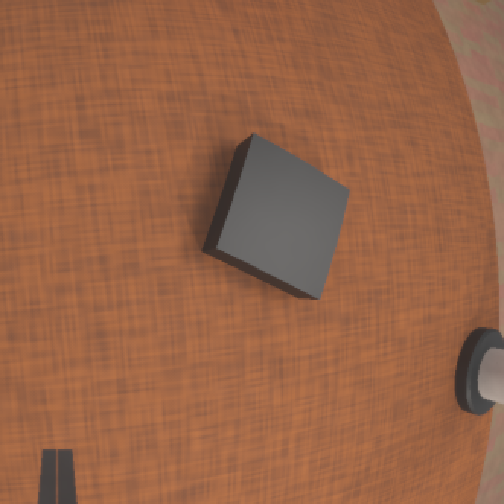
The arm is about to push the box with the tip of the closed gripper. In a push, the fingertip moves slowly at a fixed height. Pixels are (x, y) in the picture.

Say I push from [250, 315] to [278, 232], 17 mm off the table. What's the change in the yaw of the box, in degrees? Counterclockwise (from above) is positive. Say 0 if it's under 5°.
0
